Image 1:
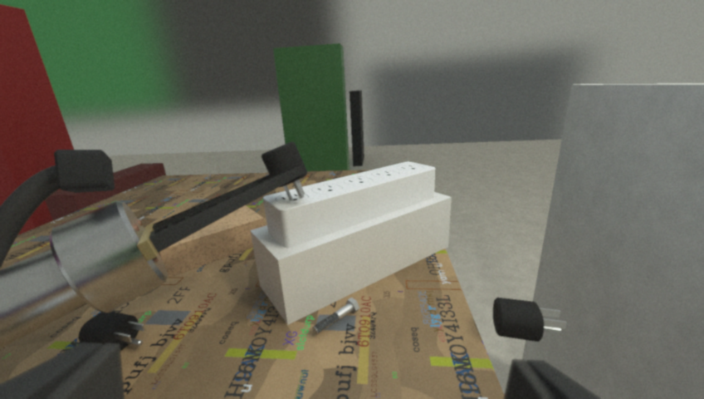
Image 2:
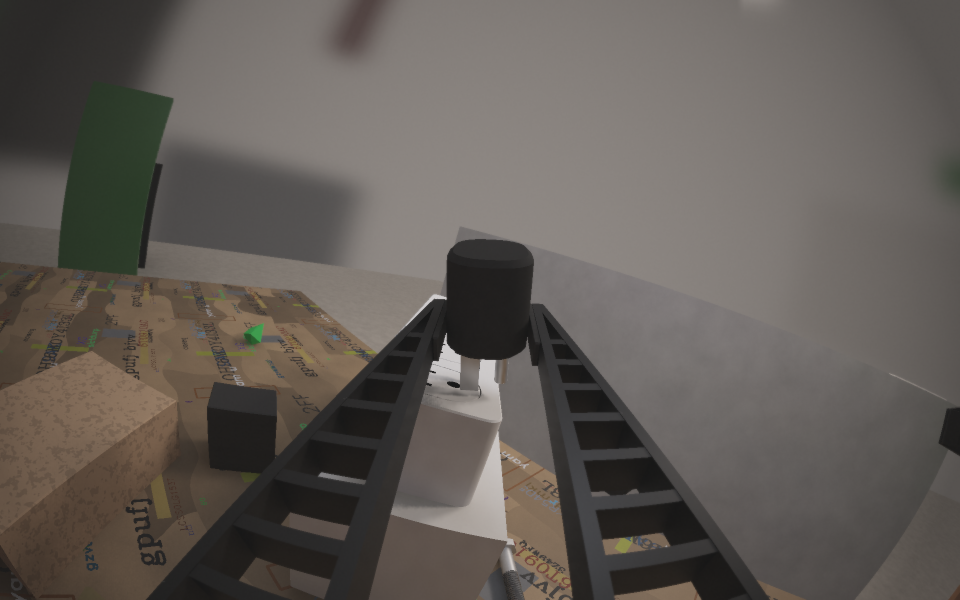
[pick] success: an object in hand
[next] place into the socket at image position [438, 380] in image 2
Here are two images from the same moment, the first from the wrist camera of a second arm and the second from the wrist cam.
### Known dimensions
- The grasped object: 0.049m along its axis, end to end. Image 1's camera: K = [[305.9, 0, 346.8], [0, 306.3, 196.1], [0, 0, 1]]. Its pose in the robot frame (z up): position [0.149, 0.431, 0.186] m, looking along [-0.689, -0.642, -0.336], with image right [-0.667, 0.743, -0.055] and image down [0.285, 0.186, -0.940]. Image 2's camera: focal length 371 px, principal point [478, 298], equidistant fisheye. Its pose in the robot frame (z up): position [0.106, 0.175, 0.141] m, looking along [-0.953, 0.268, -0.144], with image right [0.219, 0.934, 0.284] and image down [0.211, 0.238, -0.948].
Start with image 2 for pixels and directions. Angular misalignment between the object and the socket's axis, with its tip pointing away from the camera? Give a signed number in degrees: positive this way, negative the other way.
14
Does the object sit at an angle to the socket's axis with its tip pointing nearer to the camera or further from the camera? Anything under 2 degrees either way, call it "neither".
Further
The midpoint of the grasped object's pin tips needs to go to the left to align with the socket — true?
Yes
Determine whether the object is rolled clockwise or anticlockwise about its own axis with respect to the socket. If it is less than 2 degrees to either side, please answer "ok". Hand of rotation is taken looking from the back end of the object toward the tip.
ok
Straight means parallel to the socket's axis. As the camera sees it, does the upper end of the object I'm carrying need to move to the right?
Yes
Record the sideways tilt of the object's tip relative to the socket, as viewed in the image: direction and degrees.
Right, 13°
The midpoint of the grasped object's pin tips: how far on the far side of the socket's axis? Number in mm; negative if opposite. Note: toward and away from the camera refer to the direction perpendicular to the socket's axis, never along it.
1.7
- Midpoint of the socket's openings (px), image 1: [292, 198]
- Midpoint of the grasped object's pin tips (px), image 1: [299, 197]
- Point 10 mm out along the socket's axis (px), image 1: [290, 188]
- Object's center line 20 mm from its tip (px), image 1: [290, 177]
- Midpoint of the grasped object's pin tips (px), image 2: [484, 380]
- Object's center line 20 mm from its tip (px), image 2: [486, 331]
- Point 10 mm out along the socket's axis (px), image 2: [445, 355]
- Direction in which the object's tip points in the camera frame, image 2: [-0.04, 0.93, 0.36]
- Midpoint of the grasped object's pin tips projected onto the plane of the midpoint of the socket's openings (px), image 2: [480, 391]
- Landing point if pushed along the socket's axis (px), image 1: [300, 202]
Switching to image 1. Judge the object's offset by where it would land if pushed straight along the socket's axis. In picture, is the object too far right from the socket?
Yes
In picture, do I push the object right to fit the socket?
No
